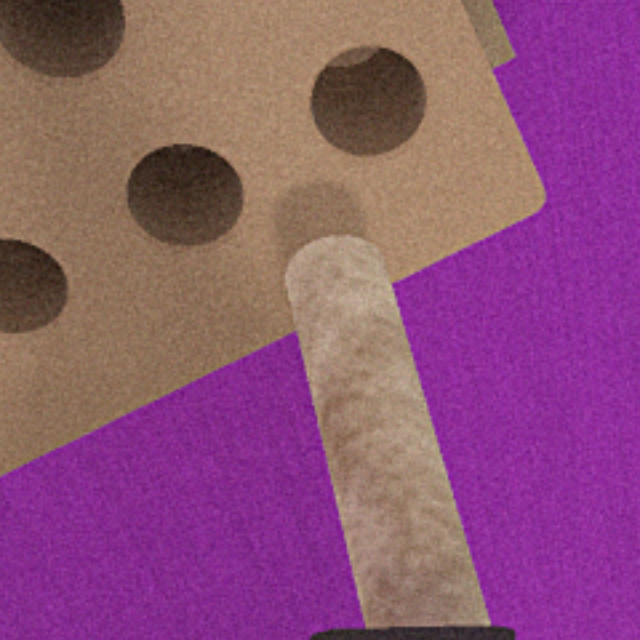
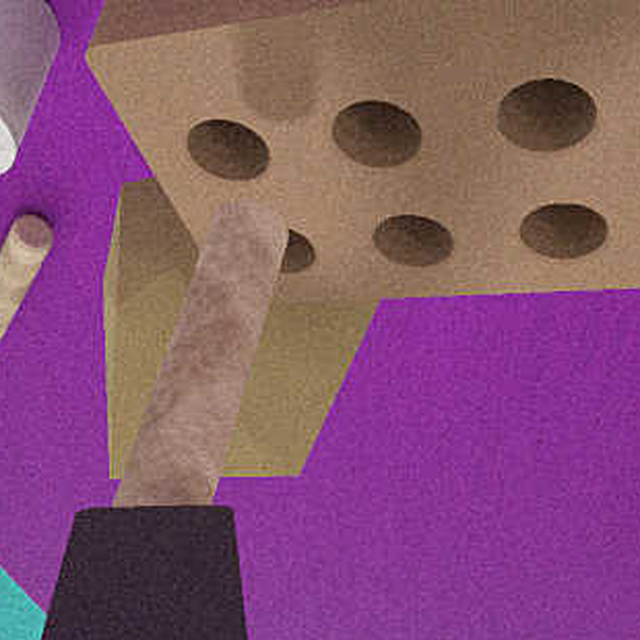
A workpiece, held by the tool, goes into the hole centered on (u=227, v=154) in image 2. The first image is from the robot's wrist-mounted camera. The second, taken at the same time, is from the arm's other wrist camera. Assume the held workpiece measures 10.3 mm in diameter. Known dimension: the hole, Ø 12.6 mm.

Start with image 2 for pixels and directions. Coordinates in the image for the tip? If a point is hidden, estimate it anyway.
(251, 224)
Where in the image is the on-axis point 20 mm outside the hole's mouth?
(195, 263)
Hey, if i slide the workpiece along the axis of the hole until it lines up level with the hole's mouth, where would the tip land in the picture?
(278, 125)
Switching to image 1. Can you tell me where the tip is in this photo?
(334, 268)
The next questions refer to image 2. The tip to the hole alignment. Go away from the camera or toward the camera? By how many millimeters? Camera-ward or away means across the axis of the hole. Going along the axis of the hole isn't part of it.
away, 8.8 mm
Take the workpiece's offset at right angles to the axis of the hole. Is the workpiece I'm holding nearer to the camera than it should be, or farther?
It's nearer than it should be.
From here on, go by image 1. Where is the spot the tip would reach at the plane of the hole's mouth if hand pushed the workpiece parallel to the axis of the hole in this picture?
(310, 177)
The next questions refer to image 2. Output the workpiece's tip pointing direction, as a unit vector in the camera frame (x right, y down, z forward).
[0.22, -0.82, 0.52]
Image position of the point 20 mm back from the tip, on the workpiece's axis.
(215, 337)
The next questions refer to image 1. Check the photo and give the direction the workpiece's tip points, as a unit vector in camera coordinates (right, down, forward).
[-0.26, -0.81, 0.52]
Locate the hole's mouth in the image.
(370, 105)
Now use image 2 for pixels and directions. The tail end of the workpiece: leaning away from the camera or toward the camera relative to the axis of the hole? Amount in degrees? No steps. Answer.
toward, 7.6°
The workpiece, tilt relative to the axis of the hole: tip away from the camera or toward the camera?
away
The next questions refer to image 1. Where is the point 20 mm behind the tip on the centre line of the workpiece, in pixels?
(372, 412)
